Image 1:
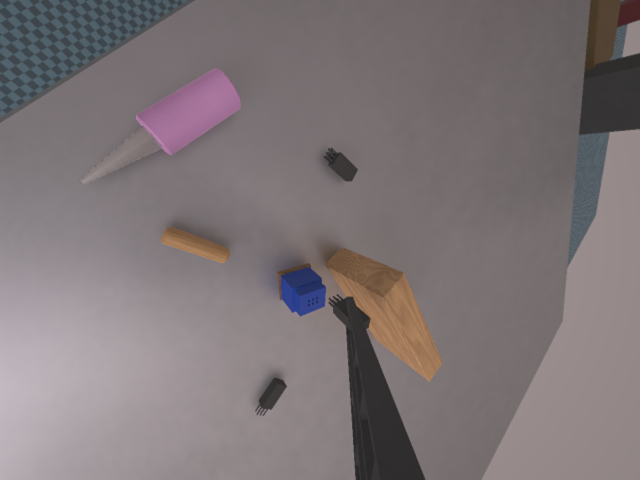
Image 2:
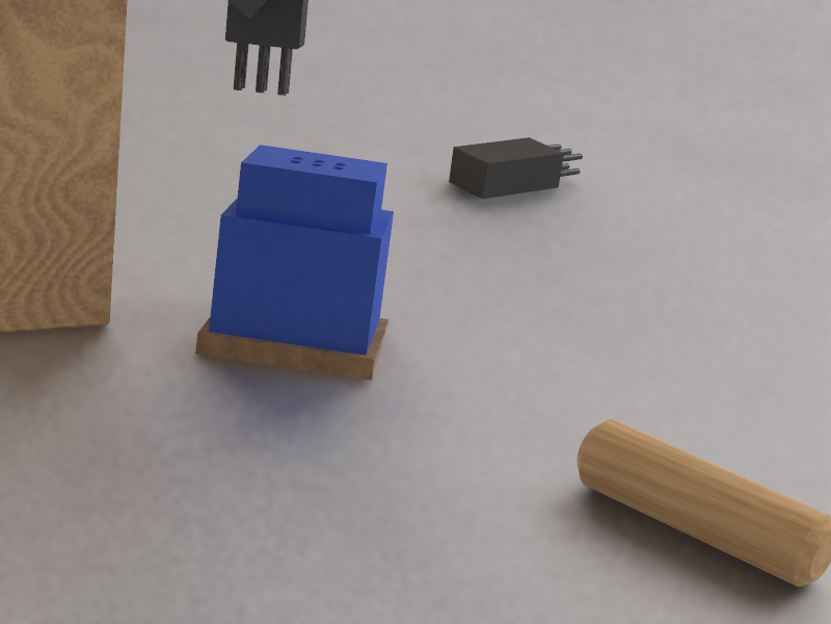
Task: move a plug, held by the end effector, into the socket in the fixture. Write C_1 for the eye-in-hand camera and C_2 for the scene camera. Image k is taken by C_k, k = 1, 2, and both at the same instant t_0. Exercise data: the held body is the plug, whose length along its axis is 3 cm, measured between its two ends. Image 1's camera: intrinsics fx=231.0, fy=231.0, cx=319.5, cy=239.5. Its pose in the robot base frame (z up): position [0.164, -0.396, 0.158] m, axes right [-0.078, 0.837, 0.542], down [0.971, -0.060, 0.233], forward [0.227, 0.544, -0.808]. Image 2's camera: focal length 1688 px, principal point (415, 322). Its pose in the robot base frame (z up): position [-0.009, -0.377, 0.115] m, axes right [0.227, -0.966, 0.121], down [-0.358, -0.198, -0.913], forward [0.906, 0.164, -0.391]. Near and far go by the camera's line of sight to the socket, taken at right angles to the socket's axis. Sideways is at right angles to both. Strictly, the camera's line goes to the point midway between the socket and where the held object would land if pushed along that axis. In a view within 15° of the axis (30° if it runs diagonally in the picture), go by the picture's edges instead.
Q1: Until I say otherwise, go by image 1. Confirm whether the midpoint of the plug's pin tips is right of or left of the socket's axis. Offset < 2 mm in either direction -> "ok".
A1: right
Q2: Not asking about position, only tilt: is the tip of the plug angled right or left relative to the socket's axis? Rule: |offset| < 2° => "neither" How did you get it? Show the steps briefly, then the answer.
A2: Tip at (333, 298)
10 mm back along its center line: (342, 307)
If it were straight, that would be at (341, 306)
The difference has a component of 0.0 px right
At about 1.51 px/mm, that's 0.0 / 1.51 = 0.0 mm
Its rear end leans asin(0.0 / 10) = 0° that way
=> neither
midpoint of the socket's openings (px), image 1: (313, 301)
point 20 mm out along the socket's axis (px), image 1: (328, 318)
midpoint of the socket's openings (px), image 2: (316, 162)
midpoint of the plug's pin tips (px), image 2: (261, 91)
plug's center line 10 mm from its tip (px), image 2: (266, 27)
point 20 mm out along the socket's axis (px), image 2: (331, 40)
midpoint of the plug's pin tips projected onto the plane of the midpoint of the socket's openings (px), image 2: (253, 161)
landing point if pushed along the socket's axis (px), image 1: (324, 290)
